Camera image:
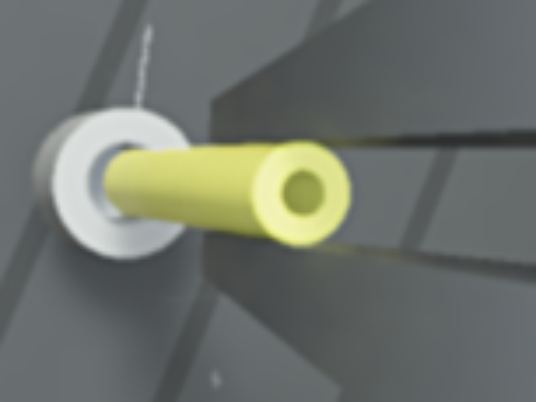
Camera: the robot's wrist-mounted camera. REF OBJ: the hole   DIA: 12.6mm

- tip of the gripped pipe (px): (137, 183)
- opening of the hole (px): (127, 183)
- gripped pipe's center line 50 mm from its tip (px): (220, 188)
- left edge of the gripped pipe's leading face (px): (104, 184)
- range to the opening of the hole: 23.9 cm
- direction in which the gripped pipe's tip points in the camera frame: [-0.31, -0.03, 0.95]
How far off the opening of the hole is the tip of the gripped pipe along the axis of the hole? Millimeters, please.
Hard to tell from nearly end-on: about 0 to 11 mm. A look from the side would help.
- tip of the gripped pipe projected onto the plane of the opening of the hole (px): (128, 183)
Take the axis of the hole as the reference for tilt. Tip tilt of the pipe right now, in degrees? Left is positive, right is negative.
-2.6°
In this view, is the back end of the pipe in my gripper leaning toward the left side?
Yes
